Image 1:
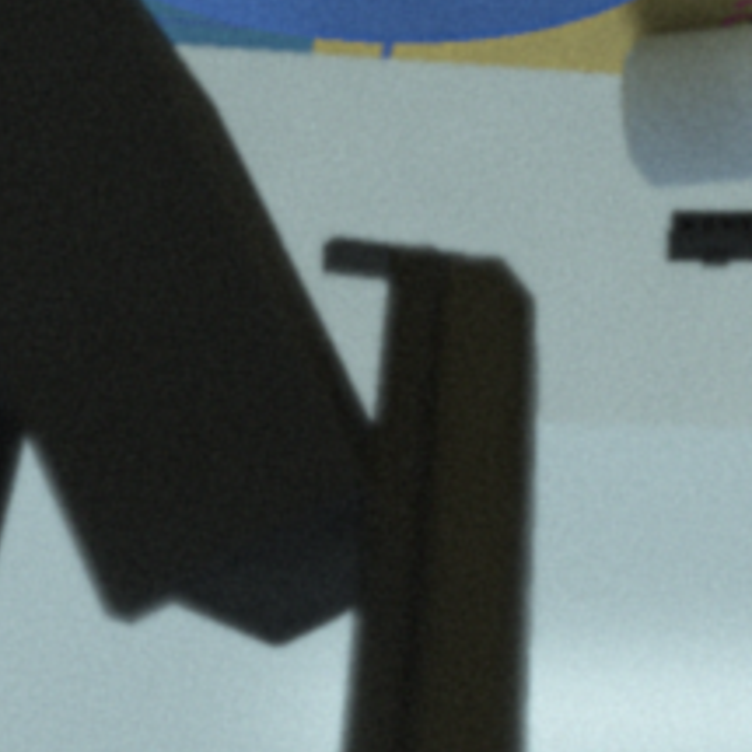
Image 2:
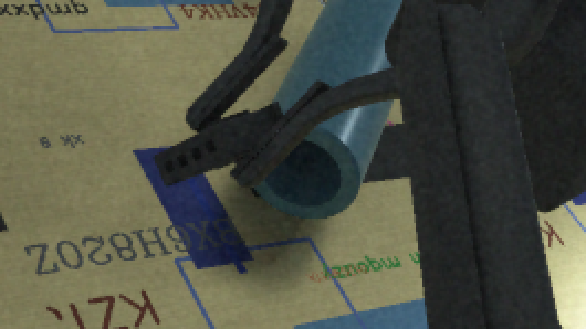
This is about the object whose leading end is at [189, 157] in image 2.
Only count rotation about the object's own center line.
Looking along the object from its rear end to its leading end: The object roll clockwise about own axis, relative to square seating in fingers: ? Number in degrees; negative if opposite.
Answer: -27
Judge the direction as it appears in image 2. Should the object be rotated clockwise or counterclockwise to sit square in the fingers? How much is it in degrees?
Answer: 27° counterclockwise
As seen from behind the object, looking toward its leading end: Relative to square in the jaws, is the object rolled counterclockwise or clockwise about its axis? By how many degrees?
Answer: 27° counterclockwise
